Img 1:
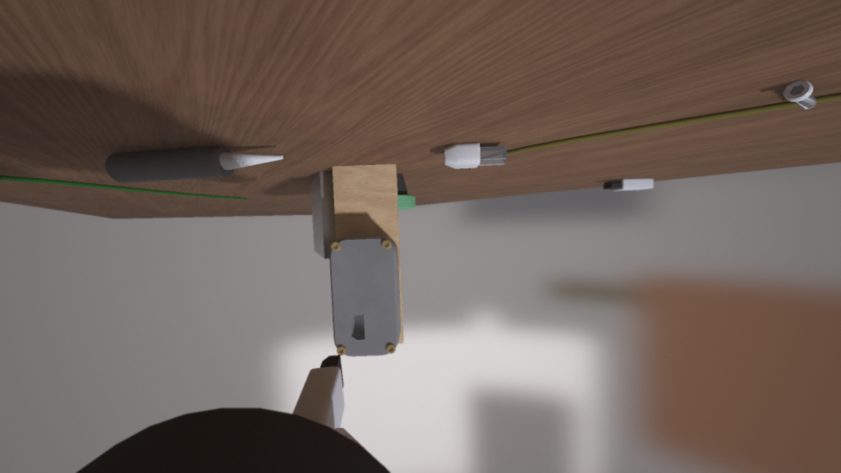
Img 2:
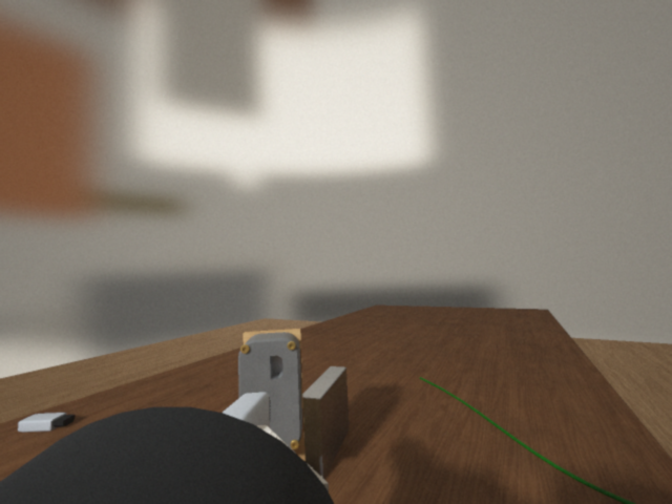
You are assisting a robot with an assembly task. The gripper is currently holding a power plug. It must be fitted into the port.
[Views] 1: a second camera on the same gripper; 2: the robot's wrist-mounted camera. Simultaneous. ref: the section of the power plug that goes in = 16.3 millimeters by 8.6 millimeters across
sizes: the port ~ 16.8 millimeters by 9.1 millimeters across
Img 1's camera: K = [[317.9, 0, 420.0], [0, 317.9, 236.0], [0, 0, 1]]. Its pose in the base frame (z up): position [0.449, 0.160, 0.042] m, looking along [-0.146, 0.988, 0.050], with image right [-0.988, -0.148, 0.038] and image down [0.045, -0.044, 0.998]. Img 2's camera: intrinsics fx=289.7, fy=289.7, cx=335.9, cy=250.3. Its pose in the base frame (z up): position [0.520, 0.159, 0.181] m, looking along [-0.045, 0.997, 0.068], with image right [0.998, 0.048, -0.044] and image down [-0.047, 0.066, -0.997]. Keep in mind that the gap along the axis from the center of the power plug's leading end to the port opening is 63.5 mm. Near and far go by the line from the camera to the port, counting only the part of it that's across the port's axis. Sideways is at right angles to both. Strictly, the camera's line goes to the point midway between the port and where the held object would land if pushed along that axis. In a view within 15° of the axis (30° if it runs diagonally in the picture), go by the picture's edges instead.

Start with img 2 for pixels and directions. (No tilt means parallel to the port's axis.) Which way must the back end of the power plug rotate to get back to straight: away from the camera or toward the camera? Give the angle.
Away from the camera, 8°
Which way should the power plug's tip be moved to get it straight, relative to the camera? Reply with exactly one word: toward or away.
toward
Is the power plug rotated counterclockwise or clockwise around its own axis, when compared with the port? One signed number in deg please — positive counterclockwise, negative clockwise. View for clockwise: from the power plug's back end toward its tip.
1
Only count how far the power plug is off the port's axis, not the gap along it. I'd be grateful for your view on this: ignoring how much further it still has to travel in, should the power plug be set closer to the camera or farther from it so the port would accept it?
closer
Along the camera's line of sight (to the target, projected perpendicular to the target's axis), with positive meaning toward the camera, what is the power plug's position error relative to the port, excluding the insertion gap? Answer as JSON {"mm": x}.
{"mm": -1}
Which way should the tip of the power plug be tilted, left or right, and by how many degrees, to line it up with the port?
Left, 8 degrees
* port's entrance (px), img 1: [357, 327]
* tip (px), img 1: [332, 370]
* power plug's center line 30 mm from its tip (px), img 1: [318, 419]
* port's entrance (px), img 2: [276, 367]
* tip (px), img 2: [261, 409]
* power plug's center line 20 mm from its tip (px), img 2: [251, 422]
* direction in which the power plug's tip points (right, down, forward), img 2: [-0.02, 0.24, 0.97]
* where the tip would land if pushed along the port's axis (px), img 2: [274, 368]
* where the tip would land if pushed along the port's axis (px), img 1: [359, 326]
